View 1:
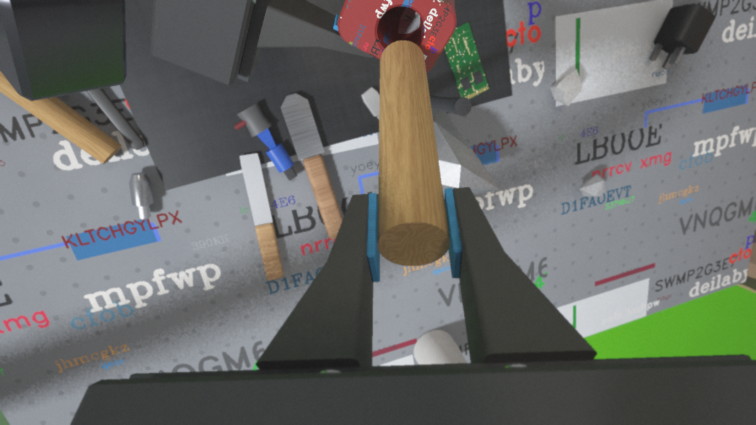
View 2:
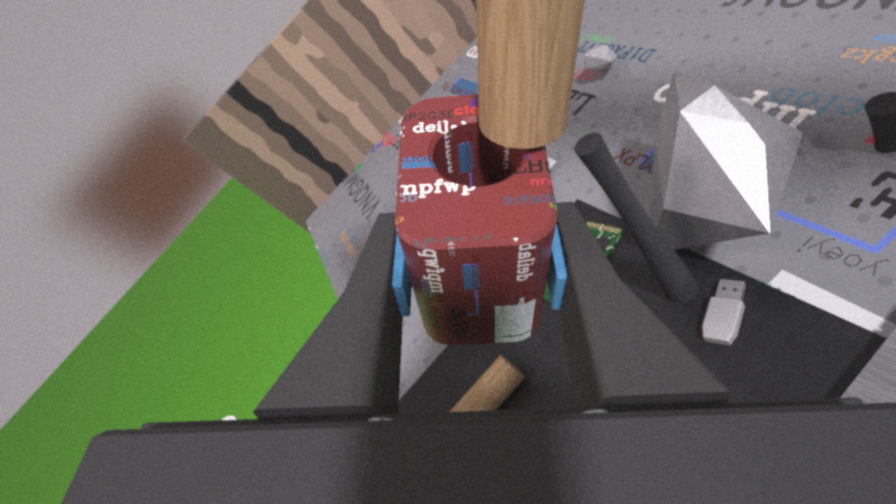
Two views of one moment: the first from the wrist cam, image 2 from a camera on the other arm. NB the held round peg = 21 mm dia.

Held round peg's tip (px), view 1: [402, 62]
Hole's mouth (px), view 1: [400, 32]
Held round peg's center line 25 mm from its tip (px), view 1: [404, 90]
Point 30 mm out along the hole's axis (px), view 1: [396, 61]
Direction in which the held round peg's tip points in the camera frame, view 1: [0.01, -0.74, 0.67]
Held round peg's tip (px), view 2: [522, 121]
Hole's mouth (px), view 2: [477, 149]
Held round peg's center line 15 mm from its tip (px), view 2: [526, 62]
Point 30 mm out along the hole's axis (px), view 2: [472, 29]
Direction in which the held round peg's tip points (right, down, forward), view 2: [0.07, 0.64, 0.76]
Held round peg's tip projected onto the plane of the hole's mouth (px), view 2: [522, 126]
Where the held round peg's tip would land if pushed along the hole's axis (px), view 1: [402, 60]
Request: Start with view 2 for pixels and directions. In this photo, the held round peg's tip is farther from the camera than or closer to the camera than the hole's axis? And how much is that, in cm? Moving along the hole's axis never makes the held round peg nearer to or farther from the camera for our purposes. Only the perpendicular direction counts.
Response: 0.76 cm farther
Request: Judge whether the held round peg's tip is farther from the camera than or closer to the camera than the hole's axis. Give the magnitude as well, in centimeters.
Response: 0.76 cm farther
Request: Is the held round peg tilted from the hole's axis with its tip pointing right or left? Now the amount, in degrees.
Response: 0°
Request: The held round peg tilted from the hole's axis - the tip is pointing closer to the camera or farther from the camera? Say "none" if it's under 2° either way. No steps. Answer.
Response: Closer
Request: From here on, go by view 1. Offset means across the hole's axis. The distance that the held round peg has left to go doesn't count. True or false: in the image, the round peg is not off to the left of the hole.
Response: True
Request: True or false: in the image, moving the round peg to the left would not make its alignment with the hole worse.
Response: True
